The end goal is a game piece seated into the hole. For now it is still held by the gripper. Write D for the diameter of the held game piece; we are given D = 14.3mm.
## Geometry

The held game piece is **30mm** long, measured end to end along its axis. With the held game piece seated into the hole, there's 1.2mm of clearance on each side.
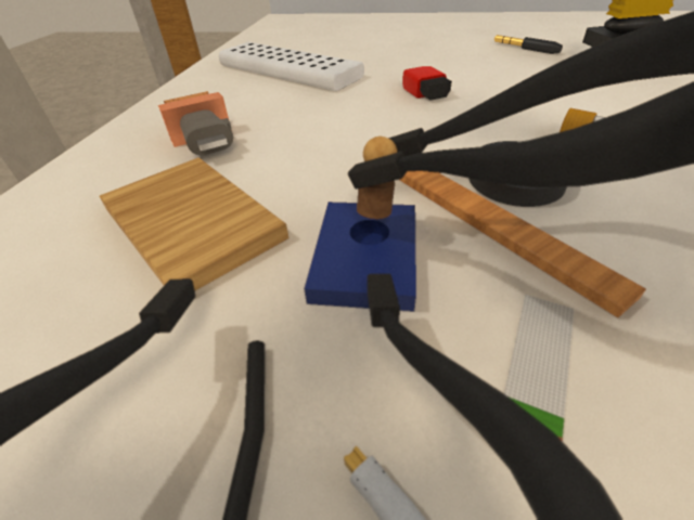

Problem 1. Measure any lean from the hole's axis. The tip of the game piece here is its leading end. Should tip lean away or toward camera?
away
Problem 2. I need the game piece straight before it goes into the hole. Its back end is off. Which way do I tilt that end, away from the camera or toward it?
Toward the camera.
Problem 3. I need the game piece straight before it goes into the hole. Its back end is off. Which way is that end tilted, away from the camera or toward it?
Away from the camera.
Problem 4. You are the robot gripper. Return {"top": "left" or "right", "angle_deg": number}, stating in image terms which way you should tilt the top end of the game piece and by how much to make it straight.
{"top": "left", "angle_deg": 5}
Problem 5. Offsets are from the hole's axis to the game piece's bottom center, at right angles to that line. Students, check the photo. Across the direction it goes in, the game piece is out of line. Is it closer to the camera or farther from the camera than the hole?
Farther
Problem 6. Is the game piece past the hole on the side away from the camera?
Yes
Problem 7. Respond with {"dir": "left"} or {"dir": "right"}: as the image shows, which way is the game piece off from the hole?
{"dir": "right"}
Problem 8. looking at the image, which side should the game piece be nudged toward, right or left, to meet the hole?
left
